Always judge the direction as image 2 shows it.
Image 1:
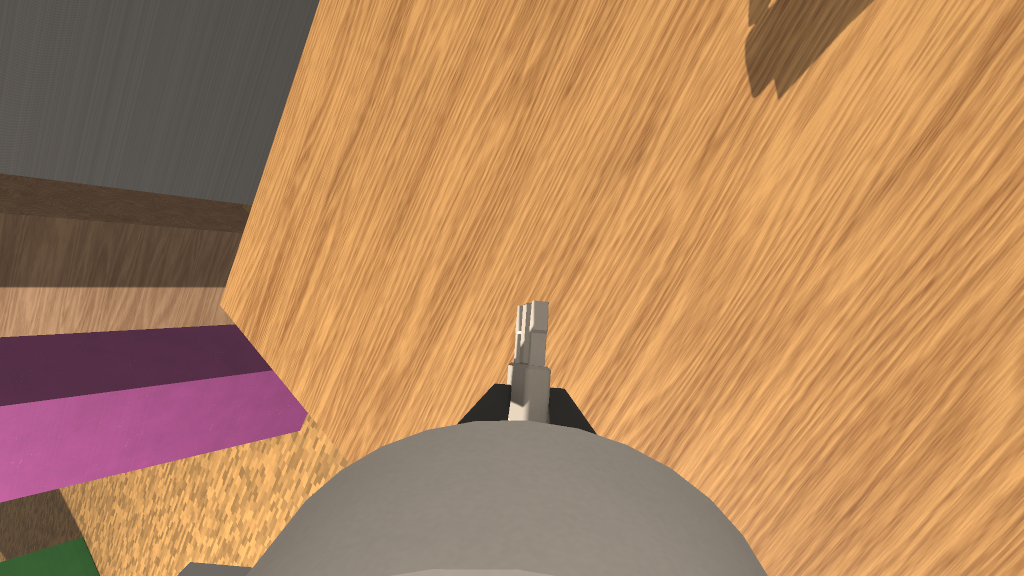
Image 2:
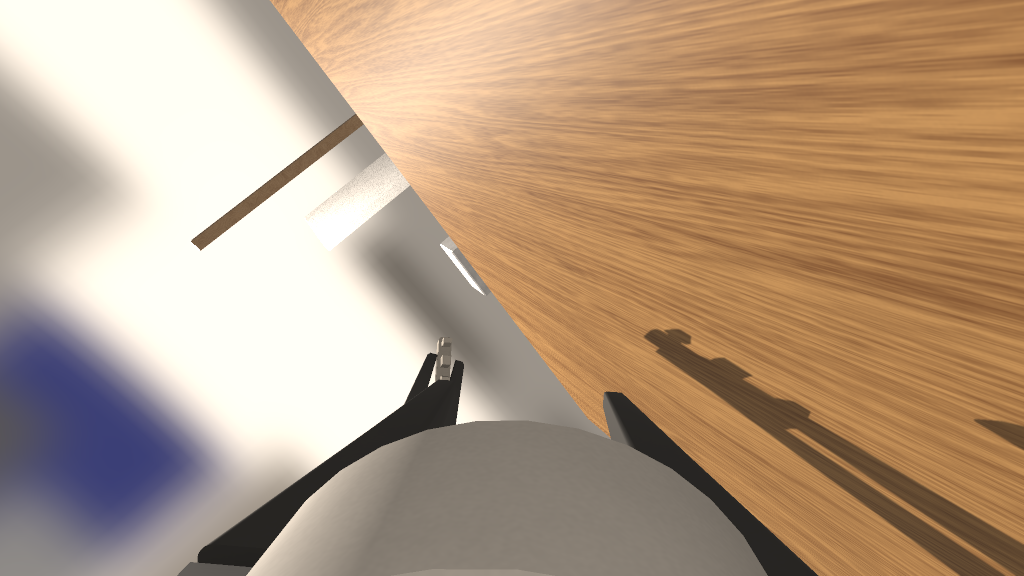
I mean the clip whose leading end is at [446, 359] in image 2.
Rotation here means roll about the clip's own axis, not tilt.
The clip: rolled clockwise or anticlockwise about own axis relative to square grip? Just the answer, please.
Anticlockwise
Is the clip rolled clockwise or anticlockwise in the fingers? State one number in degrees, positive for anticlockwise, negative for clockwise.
+13
